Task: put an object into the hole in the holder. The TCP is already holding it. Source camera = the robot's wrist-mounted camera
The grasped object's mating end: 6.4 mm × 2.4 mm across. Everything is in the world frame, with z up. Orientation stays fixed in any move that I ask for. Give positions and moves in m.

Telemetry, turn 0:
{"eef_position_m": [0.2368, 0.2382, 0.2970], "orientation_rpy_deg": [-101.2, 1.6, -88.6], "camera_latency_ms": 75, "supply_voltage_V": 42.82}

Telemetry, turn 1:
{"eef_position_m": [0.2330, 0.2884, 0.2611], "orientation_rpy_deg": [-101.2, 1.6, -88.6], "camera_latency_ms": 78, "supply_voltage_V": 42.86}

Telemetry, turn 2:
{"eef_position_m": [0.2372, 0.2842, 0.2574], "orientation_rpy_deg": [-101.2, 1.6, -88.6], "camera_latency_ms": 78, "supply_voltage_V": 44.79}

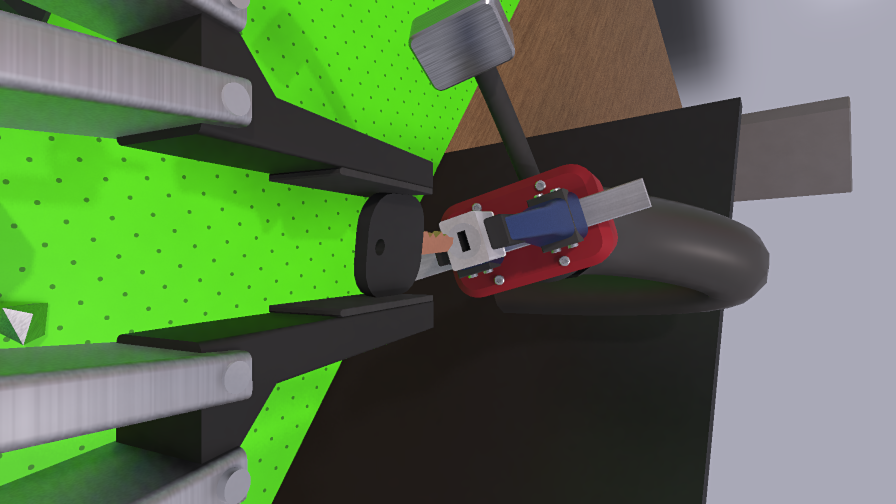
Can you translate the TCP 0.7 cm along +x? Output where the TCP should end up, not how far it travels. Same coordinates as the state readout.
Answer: [0.2442, 0.2842, 0.2574]
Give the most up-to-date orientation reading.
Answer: [-101.2, 1.6, -88.6]
